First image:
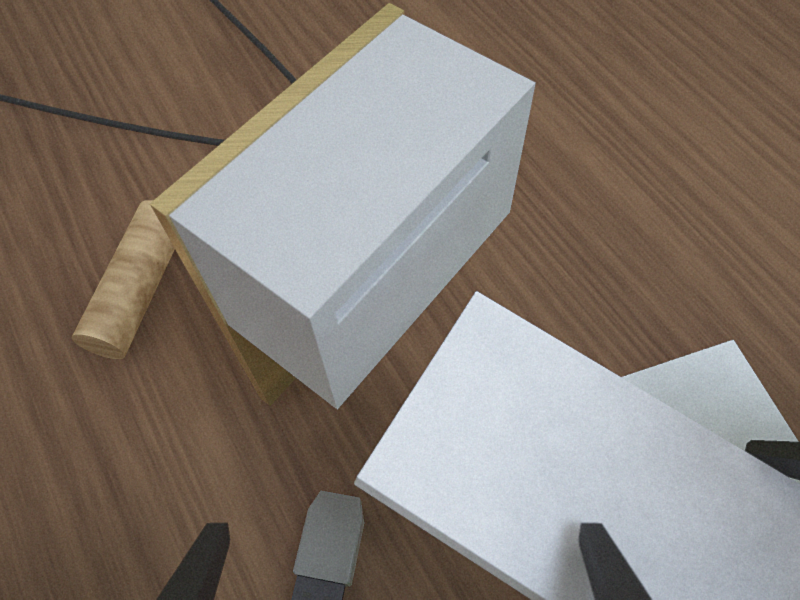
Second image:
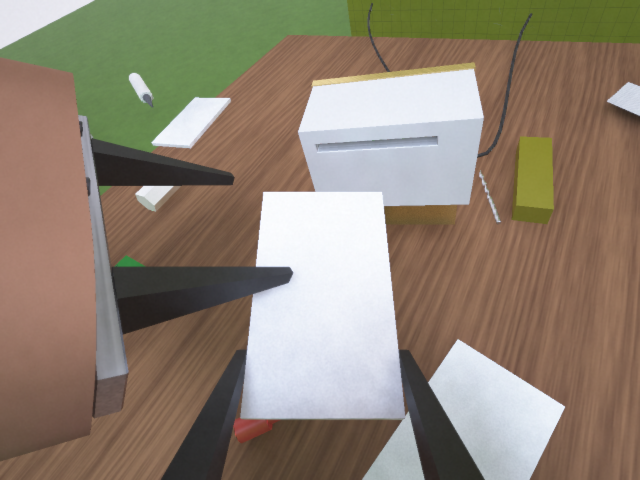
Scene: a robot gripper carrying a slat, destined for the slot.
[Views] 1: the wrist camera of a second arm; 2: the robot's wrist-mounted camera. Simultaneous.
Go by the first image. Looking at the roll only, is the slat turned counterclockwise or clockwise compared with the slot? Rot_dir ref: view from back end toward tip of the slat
Clockwise
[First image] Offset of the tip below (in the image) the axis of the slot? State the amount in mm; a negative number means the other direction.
+24.7
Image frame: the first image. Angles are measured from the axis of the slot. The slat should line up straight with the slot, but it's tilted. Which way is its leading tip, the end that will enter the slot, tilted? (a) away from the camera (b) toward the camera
b
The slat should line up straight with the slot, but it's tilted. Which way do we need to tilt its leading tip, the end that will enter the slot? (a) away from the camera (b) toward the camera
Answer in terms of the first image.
a
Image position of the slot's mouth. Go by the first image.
(418, 231)
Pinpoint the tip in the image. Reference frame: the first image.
(420, 378)
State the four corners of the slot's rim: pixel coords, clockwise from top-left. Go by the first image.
(490, 149), (488, 162), (338, 323), (336, 312)
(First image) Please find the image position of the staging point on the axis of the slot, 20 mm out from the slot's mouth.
(498, 281)
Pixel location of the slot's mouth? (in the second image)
(374, 144)
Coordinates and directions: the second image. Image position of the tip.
(322, 194)
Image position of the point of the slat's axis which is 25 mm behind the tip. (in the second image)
(322, 244)
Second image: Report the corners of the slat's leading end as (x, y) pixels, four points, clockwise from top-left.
(263, 191), (381, 191), (380, 196), (265, 196)
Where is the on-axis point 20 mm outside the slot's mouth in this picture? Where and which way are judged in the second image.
(370, 176)
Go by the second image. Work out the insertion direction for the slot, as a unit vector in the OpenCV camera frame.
[0.16, -0.78, 0.61]
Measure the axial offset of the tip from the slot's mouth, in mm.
17.7
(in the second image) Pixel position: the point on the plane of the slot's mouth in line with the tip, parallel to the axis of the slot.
(328, 167)
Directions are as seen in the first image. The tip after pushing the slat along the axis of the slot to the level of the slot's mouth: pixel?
(354, 330)
